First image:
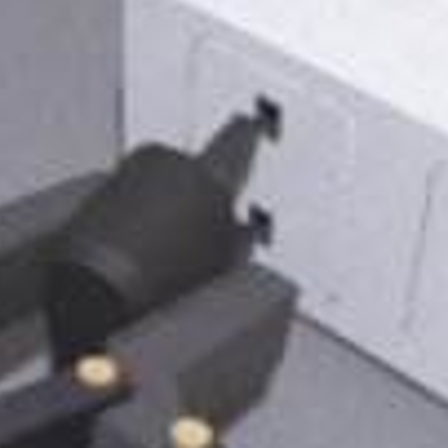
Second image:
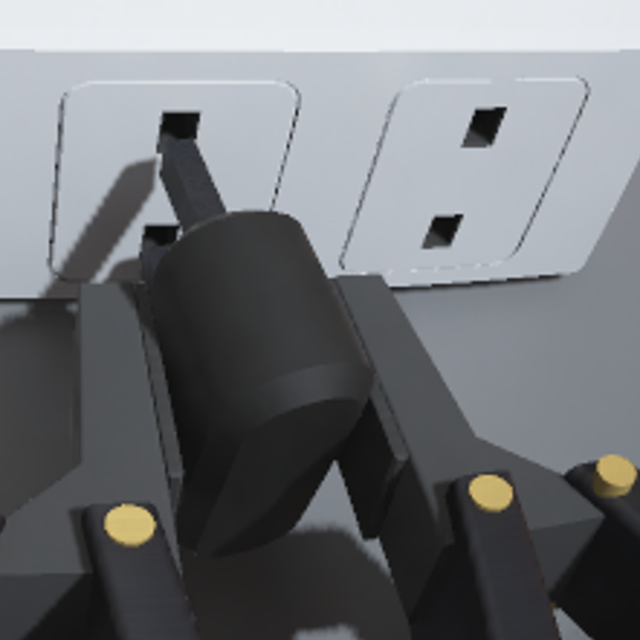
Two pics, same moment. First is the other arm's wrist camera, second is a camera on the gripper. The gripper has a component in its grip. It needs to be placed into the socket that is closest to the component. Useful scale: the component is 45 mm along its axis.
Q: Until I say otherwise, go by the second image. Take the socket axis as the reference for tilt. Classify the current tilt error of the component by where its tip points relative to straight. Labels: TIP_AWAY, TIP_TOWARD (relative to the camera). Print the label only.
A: TIP_TOWARD
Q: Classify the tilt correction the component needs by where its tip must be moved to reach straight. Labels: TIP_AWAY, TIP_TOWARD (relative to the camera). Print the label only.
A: TIP_AWAY
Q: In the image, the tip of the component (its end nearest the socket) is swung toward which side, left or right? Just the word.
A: left
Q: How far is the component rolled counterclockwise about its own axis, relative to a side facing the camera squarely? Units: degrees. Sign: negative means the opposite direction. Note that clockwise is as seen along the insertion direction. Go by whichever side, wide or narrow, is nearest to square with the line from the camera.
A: -21
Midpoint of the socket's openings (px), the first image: [263, 174]
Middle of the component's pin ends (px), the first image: [247, 183]
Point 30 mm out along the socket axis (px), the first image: [136, 267]
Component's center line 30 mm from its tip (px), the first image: [147, 299]
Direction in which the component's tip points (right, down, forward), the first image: [0.49, -0.65, 0.58]
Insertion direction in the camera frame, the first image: [0.64, -0.54, 0.55]
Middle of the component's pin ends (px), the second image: [164, 208]
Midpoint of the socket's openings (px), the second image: [168, 190]
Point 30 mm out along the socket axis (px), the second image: [196, 361]
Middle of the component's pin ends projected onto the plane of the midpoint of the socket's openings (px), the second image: [161, 192]
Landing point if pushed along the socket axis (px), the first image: [259, 174]
